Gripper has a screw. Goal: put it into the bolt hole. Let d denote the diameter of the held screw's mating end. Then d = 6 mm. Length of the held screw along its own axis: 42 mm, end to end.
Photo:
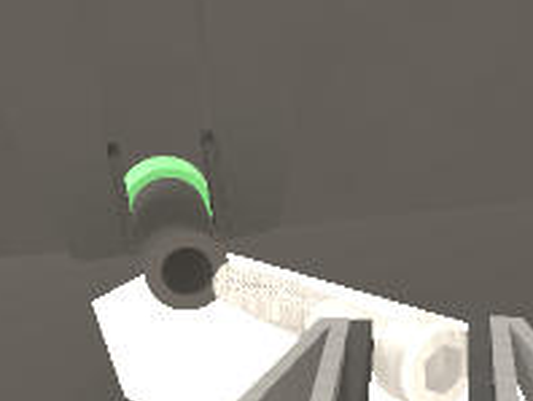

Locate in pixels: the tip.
[233, 282]
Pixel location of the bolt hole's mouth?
[187, 271]
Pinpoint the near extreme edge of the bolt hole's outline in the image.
[178, 248]
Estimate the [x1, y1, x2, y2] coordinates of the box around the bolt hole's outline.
[161, 247, 213, 295]
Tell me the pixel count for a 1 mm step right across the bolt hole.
7.7
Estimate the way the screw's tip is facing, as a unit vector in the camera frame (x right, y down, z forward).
[-0.62, -0.26, 0.75]
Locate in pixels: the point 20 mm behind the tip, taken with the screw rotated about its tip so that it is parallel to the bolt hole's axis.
[258, 343]
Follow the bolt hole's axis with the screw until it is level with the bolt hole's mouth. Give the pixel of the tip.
[224, 261]
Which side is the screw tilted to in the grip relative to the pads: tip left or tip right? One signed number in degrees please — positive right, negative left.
-39
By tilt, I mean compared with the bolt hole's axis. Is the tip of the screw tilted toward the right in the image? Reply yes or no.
no
